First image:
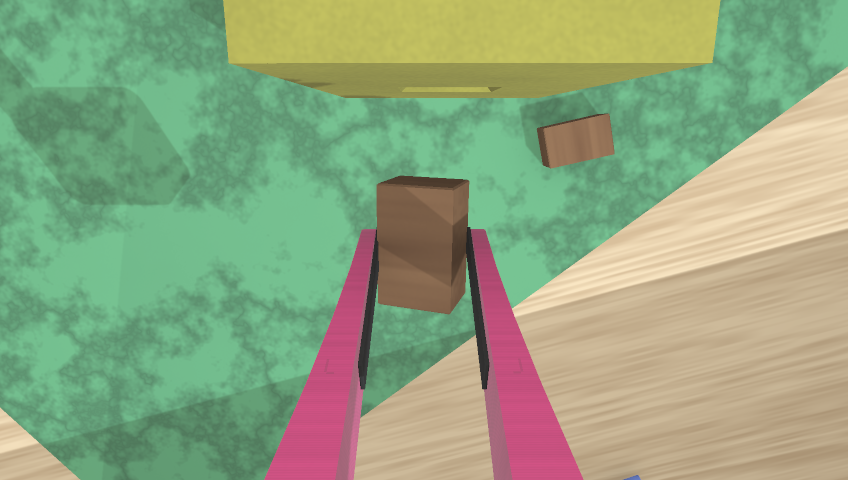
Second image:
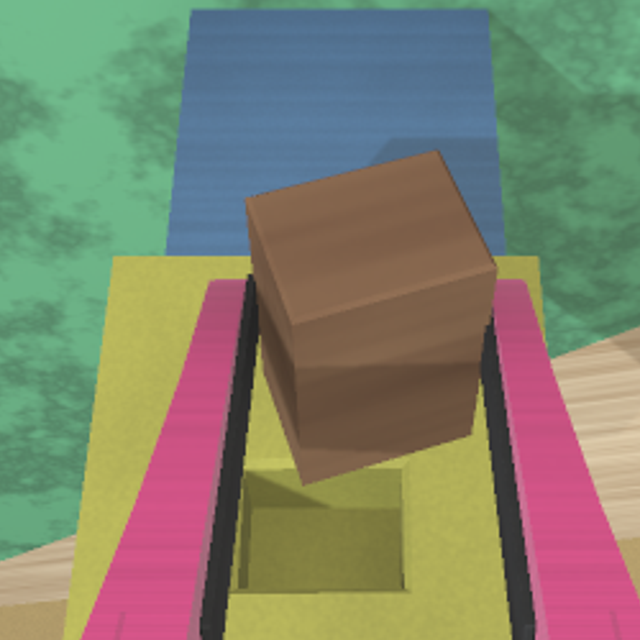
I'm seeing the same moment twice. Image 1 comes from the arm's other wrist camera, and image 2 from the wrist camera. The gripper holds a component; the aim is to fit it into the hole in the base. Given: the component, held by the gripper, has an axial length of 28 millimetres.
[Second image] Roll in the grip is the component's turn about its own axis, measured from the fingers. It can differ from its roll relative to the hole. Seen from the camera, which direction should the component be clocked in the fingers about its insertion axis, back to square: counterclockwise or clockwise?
clockwise
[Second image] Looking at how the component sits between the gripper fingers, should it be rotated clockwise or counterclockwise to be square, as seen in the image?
Clockwise
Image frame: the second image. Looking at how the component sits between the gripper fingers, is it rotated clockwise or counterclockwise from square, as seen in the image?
Counterclockwise
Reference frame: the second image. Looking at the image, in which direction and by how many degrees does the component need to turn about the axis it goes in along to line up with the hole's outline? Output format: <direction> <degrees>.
clockwise 18.8
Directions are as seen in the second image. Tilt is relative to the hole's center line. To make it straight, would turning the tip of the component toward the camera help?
No
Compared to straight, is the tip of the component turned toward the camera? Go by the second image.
Yes
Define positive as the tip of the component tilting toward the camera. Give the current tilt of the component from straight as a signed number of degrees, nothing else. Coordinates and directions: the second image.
2.0
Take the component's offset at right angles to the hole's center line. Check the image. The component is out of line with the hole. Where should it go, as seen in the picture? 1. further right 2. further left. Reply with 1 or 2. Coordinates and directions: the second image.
2
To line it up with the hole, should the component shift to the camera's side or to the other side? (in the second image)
the camera's side
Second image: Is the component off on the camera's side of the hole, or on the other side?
the other side
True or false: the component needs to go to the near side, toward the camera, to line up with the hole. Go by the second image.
True
